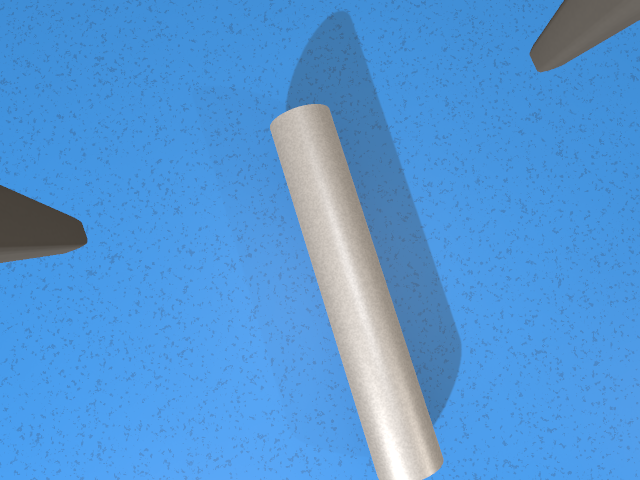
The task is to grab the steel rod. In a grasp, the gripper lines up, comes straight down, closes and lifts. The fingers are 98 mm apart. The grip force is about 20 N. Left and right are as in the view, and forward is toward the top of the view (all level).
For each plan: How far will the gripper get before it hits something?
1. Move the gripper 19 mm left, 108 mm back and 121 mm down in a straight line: About 130 mm
